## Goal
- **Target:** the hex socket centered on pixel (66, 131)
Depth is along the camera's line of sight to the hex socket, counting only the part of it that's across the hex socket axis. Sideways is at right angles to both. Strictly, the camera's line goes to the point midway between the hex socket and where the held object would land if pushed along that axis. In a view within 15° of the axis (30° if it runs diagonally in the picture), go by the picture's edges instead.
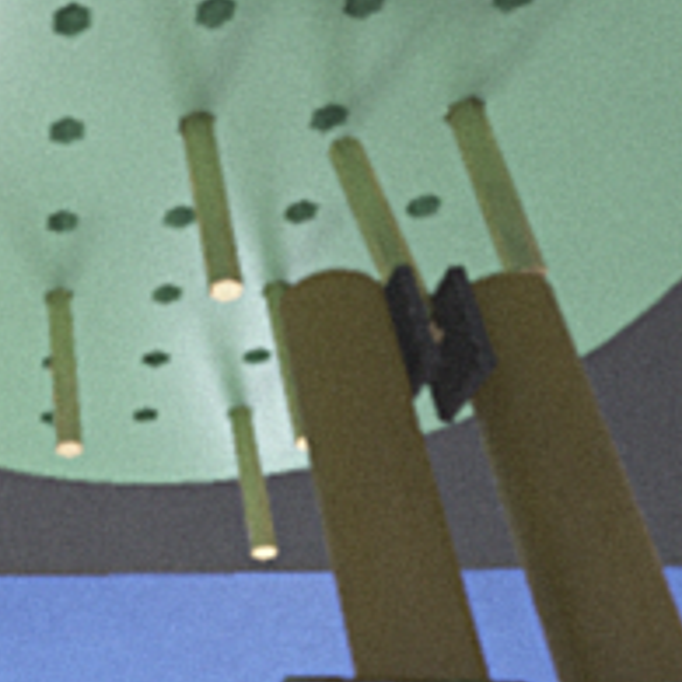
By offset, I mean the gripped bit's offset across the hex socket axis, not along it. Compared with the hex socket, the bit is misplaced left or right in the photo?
Right

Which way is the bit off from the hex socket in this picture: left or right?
right

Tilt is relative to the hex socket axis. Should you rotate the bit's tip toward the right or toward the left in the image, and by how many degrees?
Toward the right, 5°

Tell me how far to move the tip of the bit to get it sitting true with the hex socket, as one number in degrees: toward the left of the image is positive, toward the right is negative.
-5°

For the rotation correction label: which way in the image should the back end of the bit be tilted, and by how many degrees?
Left, 5°
